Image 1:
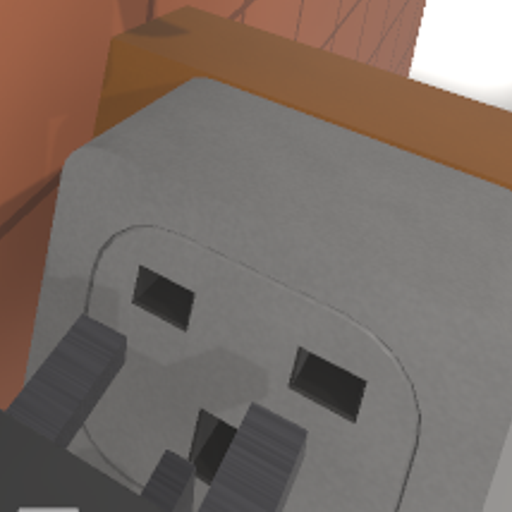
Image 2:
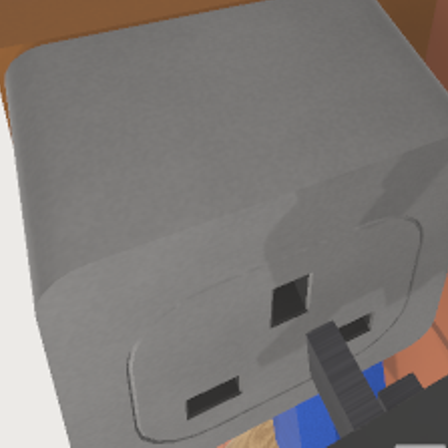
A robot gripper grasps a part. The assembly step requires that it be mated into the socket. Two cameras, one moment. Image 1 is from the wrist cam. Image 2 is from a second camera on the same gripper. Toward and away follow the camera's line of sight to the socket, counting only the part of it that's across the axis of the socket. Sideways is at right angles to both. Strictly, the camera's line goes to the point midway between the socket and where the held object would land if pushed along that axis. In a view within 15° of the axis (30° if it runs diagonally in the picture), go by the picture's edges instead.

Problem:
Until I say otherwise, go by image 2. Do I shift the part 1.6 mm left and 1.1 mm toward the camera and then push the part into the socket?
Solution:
No. Swing the part's tail end 3 deg left and 14 deg away from the camera, pivoting on its tip. Roll it 3 deg clockwise, as seen from its tail end. Then make that move, and slide it straight in.
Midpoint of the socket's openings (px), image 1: (225, 402)
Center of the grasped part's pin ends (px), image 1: (183, 434)
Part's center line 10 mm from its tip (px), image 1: (143, 507)
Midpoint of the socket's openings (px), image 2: (289, 329)
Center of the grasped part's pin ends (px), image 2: (324, 382)
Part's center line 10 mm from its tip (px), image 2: (354, 443)
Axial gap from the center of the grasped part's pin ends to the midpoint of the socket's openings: 9.0 mm
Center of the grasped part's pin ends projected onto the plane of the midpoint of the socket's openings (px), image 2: (300, 326)
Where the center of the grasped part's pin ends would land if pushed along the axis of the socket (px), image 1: (212, 391)
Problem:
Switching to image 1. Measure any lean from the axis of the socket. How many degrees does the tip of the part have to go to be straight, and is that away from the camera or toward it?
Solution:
13°, away from the camera
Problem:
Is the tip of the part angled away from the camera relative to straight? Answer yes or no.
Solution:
no
